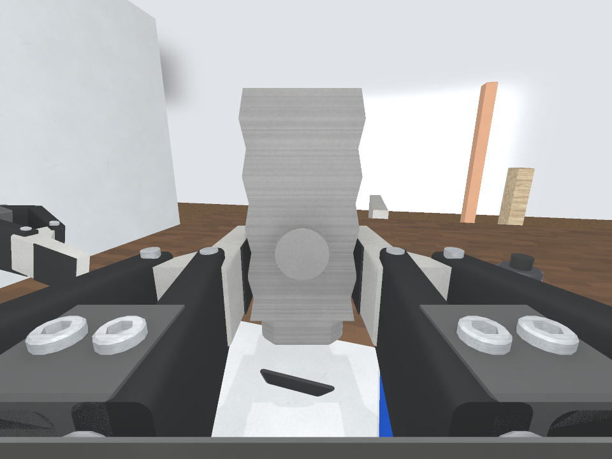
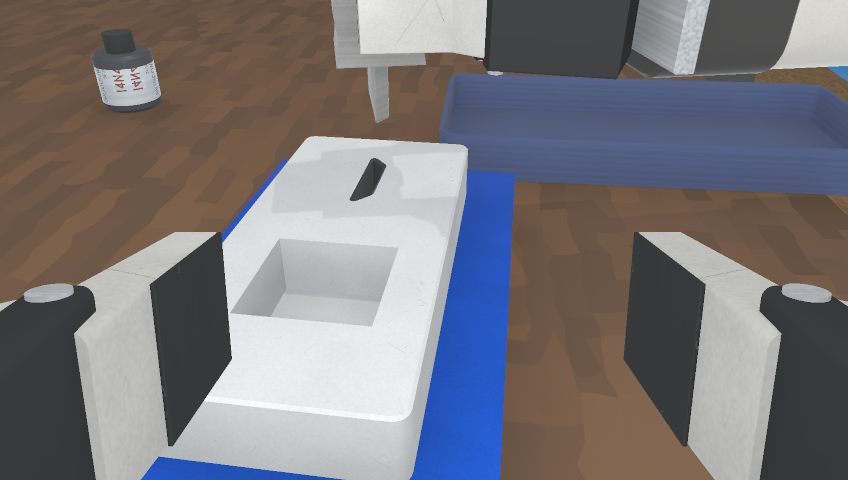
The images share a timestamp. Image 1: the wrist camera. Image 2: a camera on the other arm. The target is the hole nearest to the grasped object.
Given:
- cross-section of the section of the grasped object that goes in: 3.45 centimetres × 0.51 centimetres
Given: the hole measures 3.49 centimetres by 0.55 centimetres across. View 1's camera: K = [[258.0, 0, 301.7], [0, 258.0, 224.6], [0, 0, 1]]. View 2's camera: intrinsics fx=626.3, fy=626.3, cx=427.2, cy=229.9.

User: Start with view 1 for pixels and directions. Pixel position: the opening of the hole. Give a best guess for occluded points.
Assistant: (294, 383)
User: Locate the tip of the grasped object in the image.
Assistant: (302, 340)
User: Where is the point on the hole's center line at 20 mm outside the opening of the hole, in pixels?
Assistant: (293, 346)
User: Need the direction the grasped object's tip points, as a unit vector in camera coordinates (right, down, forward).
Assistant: [0.00, 0.97, 0.25]
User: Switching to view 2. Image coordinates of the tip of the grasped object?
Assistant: (379, 106)
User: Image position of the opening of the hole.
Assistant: (370, 178)
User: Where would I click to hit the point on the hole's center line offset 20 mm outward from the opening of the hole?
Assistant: (368, 128)
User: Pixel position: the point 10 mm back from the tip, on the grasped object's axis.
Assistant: (378, 78)
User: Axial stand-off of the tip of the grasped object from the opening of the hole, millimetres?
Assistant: 26.5 mm
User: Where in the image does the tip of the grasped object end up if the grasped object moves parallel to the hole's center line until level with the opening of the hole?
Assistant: (381, 173)
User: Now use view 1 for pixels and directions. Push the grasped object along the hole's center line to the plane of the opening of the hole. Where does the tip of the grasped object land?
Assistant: (302, 391)
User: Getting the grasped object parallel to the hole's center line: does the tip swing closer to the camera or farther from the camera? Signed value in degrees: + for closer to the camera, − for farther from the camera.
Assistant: 0
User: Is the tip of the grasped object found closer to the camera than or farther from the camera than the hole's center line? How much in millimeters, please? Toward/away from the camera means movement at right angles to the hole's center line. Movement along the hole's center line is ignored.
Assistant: 4.5 mm closer
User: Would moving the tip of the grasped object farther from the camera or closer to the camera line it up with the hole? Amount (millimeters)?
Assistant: 4.5 mm farther
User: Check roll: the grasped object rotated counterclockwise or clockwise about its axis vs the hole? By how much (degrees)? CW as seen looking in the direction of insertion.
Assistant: 17 degrees counterclockwise
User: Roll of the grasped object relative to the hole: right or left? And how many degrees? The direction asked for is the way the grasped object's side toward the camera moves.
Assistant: 17 degrees right
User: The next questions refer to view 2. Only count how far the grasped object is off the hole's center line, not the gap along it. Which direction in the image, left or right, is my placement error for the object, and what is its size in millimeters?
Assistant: Right, 4.2 mm
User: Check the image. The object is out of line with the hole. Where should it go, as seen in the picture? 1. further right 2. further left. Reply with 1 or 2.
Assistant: 2
